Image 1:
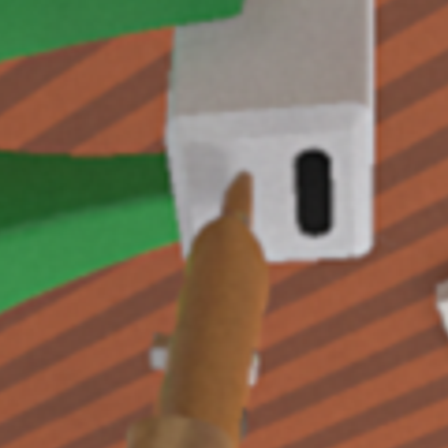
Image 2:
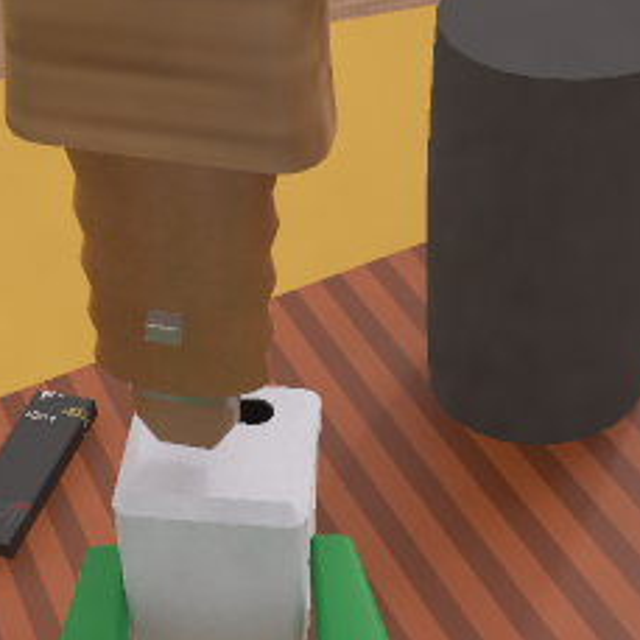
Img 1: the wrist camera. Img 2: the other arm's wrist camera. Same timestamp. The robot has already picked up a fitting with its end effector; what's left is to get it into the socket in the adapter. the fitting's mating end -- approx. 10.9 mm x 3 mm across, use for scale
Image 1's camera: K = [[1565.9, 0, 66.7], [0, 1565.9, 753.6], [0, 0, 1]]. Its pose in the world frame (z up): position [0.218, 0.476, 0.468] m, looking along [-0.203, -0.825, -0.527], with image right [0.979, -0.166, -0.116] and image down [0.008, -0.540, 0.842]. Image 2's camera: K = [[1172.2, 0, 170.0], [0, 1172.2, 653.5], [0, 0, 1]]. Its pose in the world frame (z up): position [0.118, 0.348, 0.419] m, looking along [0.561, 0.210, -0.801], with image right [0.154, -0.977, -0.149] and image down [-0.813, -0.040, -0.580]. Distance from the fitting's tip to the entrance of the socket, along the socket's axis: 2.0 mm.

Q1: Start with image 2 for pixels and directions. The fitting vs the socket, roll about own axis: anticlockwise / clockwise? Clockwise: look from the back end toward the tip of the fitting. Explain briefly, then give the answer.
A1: Across its tip, its midline runs from (155, 433) to (217, 444)
Matched to the socket, that would run from (154, 436) to (218, 441)
So it's rolled about 6° clockwise
=> Clockwise
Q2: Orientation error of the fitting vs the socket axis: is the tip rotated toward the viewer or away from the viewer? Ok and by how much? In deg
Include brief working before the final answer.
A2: Tip at (186, 438)
30 mm back along its center line: (173, 197)
If it were straight, that would be at (167, 170)
The difference has a component of 24.8 px toward the viewer
At about 7.17 px/mm, that's 24.8 / 7.17 = 3.5 mm
Its back end leans asin(3.5 / 30) = 7° that way, so its tip points away from the viewer
=> Away, 7 deg
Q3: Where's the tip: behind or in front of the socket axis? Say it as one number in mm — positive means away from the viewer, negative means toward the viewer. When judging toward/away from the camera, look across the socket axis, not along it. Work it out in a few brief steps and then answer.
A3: Image 2: tip at (186, 438), socket at (218, 409)
Image 1: tip at (244, 195), socket at (313, 194)
Let g be the gap along the axis, d the offset away from image 2's camera, and s the offset to the right in image 2
s ≈ -3.5 mm
In image 2 it looks -2.8 mm out along the axis: 0.74 g + 0.68 d + 0.01 s = -2.8
In image 1 it looks -6.9 mm across the axis (right is positive): 0.97 d + 0.24 s = -6.9
Solving: g = 2.0 mm, d = -6.2 mm
=> -6.2
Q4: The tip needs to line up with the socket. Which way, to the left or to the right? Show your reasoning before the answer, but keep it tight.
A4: Tip at (186, 438), socket at (218, 409)
Gap along the axis ≈ 2.0 mm
Pushed straight in, it lands at (187, 453)
Its miss has a component of 33.7 px to the left
Scale that way ≈ 9.51 px/mm
Offset = 33.7 / 9.51 = 3.5 mm
=> Right
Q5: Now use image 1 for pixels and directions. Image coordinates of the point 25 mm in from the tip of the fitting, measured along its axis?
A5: (204, 394)
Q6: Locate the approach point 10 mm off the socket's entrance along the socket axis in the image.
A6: (311, 267)
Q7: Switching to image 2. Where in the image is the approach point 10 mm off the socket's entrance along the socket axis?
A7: (216, 334)
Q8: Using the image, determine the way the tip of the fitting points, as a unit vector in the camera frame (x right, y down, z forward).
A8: [0.05, 0.48, 0.87]
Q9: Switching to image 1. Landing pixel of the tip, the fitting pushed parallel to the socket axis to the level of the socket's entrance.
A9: (245, 180)
